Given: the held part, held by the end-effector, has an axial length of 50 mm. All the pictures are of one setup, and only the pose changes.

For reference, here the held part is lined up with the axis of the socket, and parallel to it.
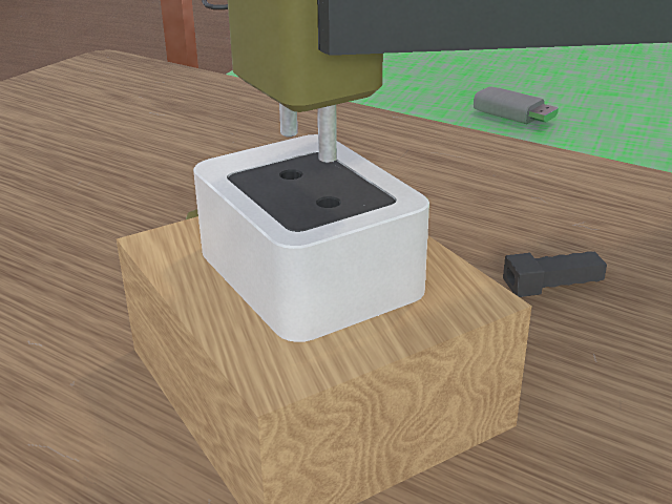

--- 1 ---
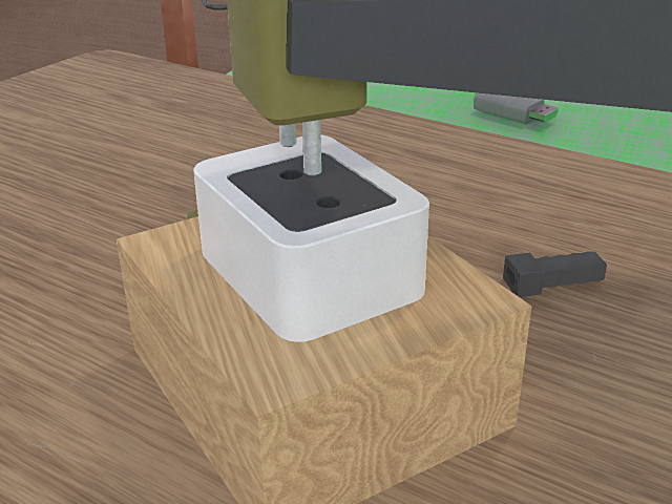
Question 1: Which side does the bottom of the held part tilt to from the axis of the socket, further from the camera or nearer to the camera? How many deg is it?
0 degrees
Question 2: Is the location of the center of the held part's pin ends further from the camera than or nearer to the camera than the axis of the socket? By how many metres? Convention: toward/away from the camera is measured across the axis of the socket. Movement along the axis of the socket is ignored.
0.0043 m further
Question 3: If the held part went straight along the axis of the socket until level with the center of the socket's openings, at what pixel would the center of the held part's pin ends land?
(300, 180)
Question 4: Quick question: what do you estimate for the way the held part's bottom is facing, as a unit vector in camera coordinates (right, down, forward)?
[0.01, 0.86, 0.51]
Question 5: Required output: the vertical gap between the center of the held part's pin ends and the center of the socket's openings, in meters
0.0063

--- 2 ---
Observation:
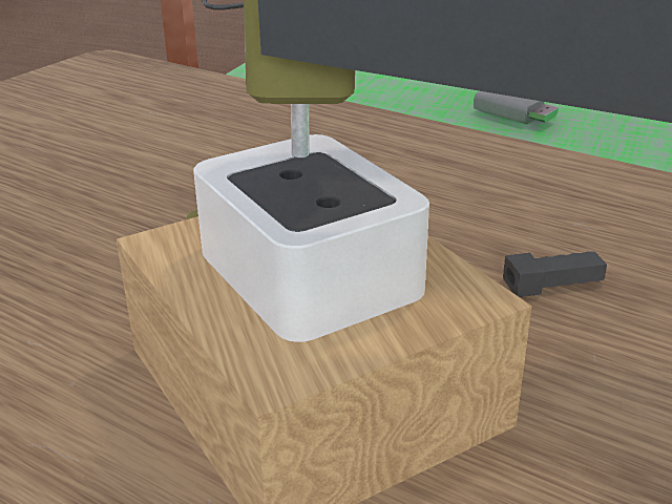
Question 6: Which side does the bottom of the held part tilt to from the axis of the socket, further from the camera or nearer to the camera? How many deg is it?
0 degrees
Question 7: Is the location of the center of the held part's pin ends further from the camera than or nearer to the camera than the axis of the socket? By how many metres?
0.0122 m further
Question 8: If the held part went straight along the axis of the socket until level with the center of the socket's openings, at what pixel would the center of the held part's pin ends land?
(300, 167)
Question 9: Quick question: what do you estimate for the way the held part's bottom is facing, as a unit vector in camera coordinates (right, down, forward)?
[-0.02, 0.86, 0.50]
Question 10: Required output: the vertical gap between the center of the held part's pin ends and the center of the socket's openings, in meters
0.0077

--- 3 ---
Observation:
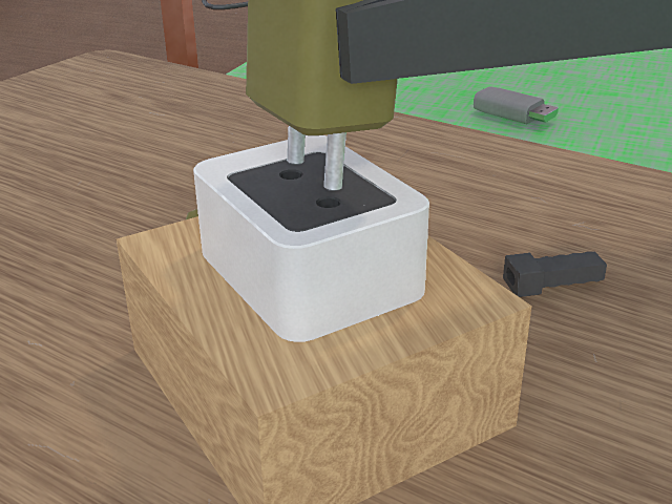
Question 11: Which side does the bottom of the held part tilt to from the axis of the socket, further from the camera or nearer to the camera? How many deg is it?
4 degrees nearer
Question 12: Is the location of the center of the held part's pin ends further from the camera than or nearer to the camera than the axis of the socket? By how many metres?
0.0031 m nearer
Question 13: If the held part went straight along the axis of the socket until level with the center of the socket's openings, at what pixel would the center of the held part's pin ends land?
(313, 193)
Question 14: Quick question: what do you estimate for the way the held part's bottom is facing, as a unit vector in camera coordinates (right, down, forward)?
[-0.07, 0.90, 0.44]
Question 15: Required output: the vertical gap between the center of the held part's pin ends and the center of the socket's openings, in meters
0.0050

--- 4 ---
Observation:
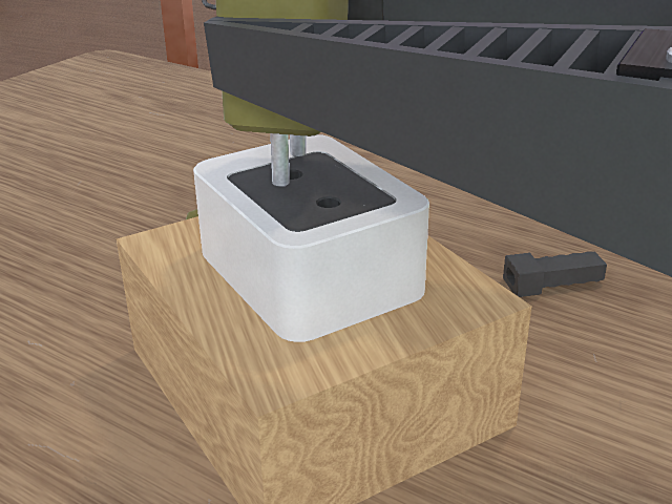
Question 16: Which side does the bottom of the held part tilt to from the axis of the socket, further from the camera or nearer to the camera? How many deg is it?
0 degrees
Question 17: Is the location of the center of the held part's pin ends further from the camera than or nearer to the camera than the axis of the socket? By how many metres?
0.0093 m further
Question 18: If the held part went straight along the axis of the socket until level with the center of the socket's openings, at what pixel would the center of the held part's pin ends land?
(290, 172)
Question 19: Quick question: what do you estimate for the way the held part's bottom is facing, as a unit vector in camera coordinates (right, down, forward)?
[0.00, 0.87, 0.50]
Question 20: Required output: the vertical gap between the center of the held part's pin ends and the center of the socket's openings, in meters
0.0012
